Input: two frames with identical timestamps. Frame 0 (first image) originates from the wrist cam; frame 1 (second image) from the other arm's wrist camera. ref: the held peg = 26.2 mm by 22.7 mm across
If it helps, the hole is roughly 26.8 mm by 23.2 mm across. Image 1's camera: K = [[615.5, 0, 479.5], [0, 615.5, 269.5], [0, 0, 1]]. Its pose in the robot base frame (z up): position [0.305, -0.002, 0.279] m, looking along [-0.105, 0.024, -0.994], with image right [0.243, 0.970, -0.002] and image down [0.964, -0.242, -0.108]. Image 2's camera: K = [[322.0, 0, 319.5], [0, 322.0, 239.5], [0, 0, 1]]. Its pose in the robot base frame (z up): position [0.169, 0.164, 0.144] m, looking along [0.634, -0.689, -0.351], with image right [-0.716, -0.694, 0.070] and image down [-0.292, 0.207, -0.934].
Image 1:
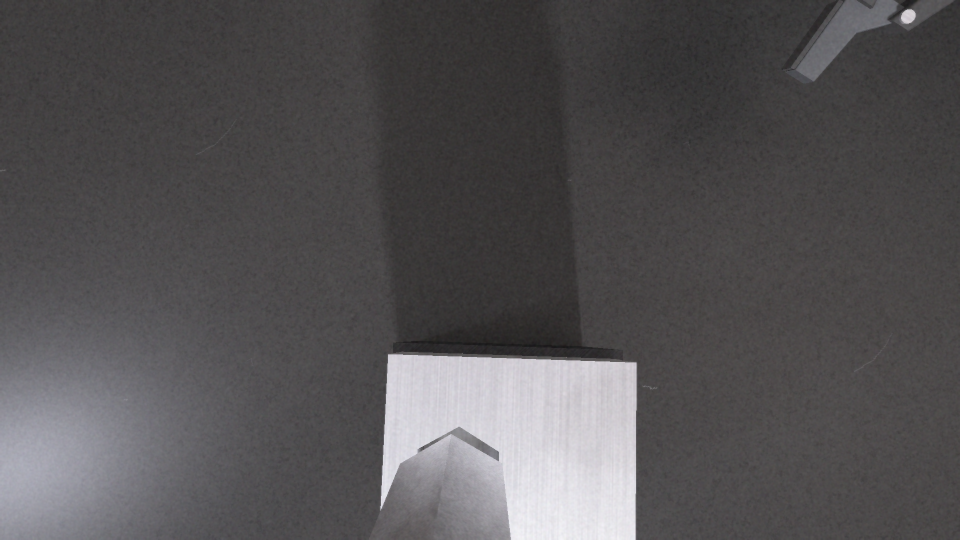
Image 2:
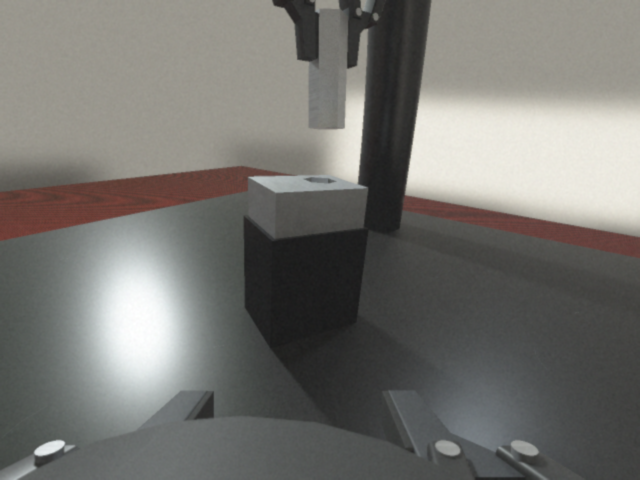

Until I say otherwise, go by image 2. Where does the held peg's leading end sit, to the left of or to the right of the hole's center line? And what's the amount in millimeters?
Right, 2 mm
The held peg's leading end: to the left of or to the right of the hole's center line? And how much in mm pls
Right, 2 mm
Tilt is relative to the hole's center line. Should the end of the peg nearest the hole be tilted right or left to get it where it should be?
left
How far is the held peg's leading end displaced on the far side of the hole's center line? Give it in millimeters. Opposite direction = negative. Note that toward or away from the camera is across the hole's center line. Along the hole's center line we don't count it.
-4
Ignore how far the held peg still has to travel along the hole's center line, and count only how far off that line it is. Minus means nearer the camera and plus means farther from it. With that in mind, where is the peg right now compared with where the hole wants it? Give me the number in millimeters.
-4 mm
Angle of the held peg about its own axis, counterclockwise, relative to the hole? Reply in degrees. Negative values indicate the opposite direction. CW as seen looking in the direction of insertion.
2
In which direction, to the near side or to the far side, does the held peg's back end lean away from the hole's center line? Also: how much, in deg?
Far side, 5 deg
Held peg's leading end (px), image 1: [451, 493]
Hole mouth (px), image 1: [457, 474]
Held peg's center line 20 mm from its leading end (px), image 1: [446, 531]
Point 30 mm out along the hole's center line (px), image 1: [452, 503]
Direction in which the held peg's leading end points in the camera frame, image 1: [0.00, 0.00, 1.00]
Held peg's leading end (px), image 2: [326, 128]
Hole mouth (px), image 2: [319, 180]
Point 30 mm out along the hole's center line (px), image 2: [322, 139]
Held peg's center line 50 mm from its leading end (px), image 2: [328, 50]
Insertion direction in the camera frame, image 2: [-0.07, 0.93, 0.35]
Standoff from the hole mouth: 38 mm
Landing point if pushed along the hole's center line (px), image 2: [322, 181]
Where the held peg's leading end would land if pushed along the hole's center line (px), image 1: [457, 458]
